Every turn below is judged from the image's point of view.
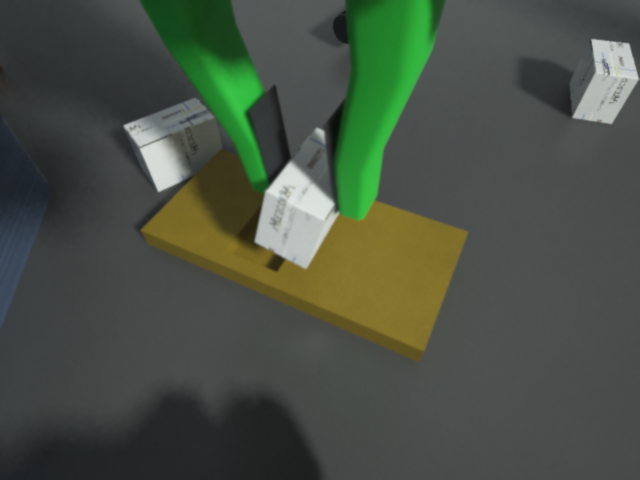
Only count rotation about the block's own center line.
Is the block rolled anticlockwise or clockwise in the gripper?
Anticlockwise
